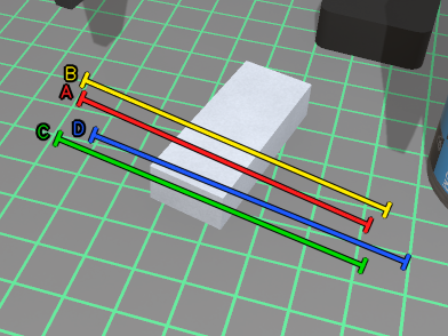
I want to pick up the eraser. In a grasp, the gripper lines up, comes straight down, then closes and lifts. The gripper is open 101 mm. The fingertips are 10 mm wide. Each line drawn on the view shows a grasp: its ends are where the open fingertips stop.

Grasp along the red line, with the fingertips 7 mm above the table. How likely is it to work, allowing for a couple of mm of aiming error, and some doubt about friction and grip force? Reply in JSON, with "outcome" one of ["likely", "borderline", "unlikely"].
{"outcome": "likely"}
